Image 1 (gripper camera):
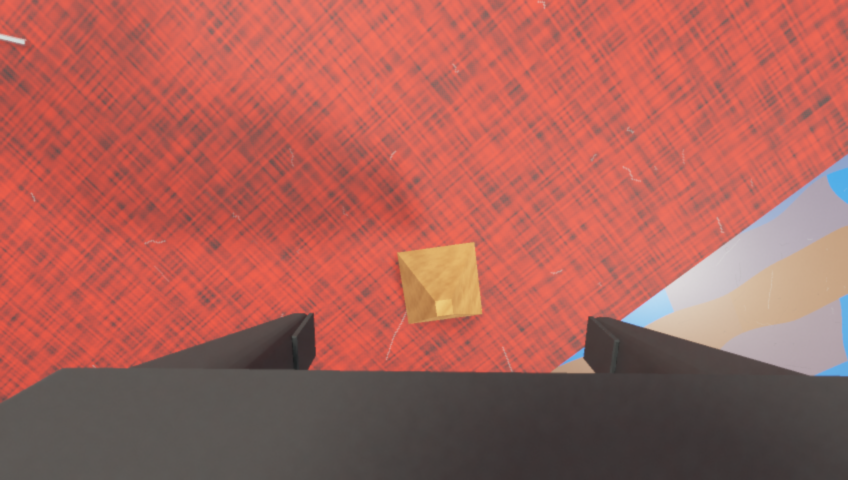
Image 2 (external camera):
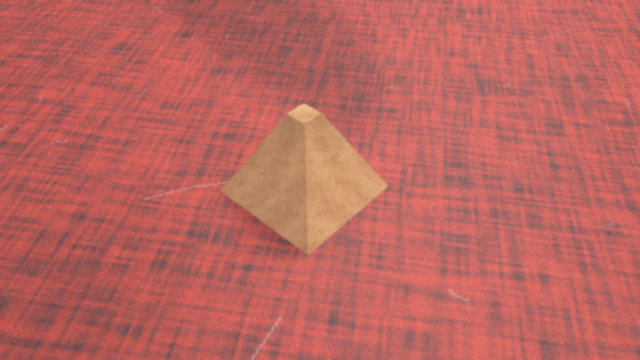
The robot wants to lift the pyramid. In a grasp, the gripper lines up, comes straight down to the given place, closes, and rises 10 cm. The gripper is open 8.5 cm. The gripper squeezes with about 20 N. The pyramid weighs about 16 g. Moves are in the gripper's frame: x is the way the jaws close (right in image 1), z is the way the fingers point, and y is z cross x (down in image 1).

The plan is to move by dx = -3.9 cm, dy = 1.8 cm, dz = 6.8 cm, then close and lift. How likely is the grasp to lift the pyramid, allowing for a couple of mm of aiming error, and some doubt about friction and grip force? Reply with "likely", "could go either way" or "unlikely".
unlikely

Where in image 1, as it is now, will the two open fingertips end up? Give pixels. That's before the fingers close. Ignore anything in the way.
(277, 304) and (445, 306)
